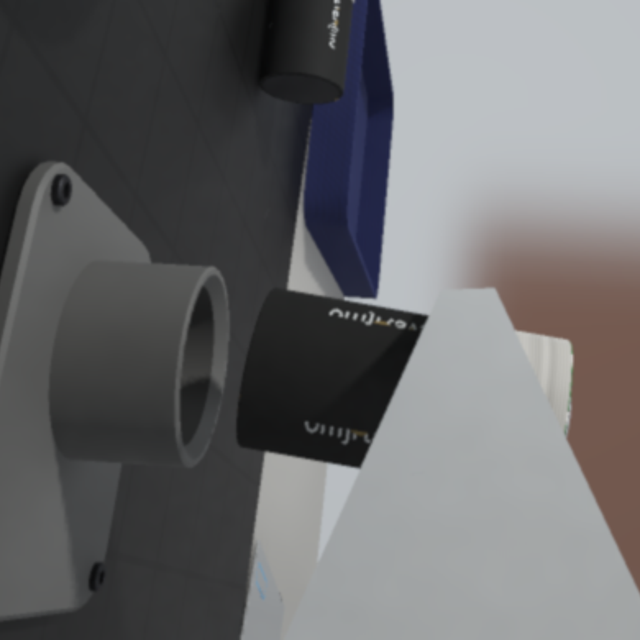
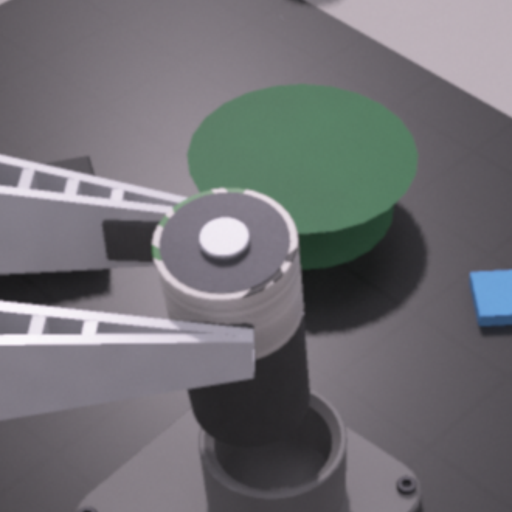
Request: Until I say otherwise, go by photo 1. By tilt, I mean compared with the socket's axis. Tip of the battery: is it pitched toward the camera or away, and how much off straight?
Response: Toward, 1.6°
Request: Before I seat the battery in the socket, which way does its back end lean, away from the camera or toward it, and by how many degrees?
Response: Away from the camera, by 1.6 degrees.
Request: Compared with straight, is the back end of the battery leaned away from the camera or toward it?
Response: Away from the camera
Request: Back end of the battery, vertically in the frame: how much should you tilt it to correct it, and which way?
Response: 6.5°, up
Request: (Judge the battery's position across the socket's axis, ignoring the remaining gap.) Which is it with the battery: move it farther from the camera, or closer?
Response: Move it farther from the camera, 5.6 mm.
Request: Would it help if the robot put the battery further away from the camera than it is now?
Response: Yes
